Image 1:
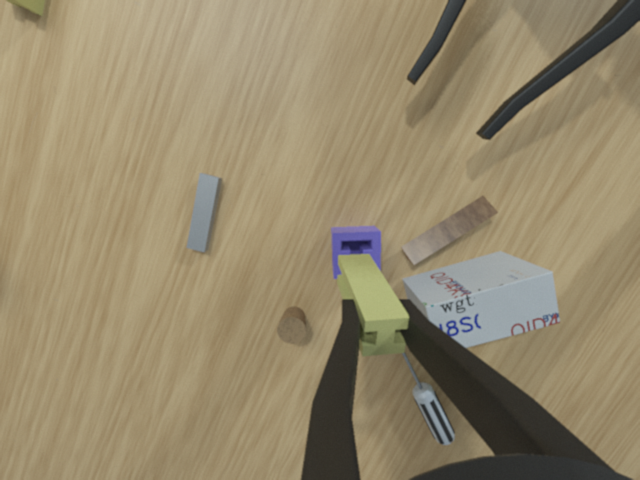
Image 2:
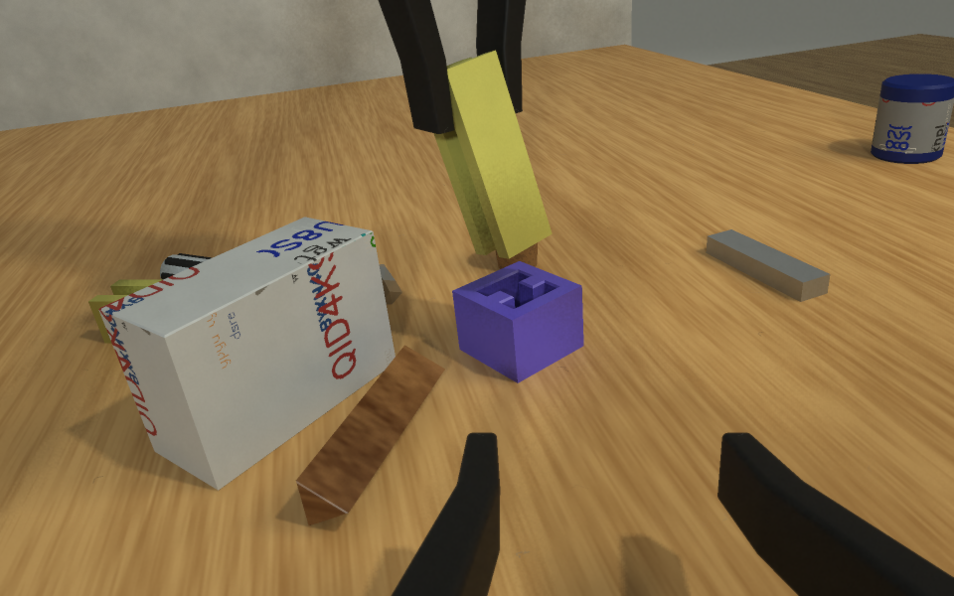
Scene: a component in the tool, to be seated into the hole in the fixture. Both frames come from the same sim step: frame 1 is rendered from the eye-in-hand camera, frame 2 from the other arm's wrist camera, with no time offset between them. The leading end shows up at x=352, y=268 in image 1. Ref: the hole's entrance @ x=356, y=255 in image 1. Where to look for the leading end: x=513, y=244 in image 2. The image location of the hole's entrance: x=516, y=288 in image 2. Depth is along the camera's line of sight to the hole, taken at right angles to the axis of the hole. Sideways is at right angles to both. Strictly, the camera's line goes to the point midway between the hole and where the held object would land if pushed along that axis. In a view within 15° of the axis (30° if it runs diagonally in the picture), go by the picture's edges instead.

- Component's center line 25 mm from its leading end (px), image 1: x=360, y=285
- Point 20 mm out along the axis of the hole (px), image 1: x=359, y=261
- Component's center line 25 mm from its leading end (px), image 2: x=496, y=191
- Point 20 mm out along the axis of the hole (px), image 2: x=512, y=247
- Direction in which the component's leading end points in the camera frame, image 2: [0.32, 0.88, 0.35]
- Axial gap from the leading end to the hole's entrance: 18.0 mm
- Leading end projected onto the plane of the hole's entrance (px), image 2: x=516, y=280
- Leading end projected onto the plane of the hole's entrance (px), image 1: x=350, y=262
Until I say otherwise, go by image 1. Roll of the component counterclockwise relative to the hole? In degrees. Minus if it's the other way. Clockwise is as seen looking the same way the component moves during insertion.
-2
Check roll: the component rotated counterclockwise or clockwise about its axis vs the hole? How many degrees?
2 degrees clockwise
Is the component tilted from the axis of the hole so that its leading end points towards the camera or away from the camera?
Towards
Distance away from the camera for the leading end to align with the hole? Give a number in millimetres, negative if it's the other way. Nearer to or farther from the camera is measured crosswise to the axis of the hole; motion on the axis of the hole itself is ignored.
-3.5
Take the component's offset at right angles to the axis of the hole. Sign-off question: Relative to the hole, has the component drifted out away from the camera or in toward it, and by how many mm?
Out away from the camera, 3.5 mm
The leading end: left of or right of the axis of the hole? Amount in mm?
7.2 mm left
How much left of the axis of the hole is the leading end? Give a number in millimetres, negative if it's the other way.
7.2
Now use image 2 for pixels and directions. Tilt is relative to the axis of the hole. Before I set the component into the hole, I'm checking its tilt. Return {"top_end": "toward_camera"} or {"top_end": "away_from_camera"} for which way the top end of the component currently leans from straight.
{"top_end": "away_from_camera"}
